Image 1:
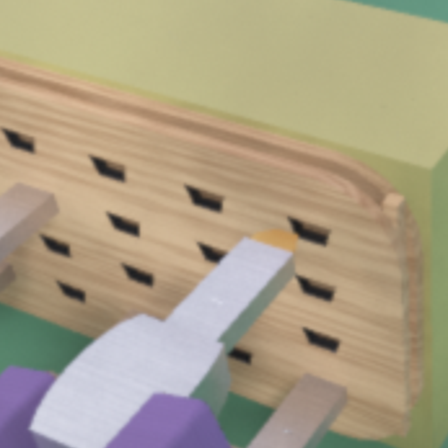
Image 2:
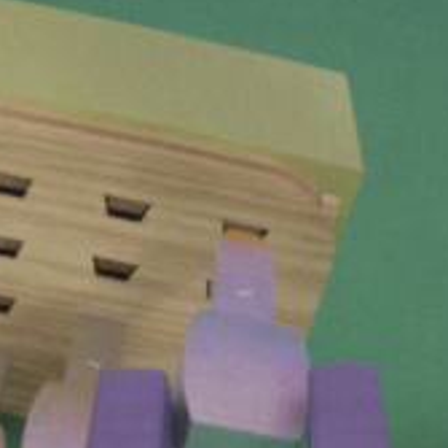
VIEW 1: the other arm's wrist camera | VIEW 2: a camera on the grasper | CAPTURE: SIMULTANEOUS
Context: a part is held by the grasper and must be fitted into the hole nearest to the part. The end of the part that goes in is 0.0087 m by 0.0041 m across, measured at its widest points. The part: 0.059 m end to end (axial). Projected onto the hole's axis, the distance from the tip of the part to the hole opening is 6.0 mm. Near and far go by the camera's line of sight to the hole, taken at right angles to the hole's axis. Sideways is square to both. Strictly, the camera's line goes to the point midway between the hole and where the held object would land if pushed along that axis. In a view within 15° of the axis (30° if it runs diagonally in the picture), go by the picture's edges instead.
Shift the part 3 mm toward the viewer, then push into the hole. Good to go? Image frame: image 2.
Not yet. That move goes the wrong way. Move the part 3 mm away from the viewer. Then push it straight in.
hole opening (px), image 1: (309, 232)
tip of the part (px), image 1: (287, 236)
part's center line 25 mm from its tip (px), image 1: (210, 321)
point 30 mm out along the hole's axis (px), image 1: (220, 332)
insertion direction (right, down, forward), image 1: [0.45, -0.63, 0.63]
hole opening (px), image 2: (243, 235)
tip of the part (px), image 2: (242, 236)
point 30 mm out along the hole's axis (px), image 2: (240, 326)
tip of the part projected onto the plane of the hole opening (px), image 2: (243, 220)
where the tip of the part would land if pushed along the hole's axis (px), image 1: (304, 217)
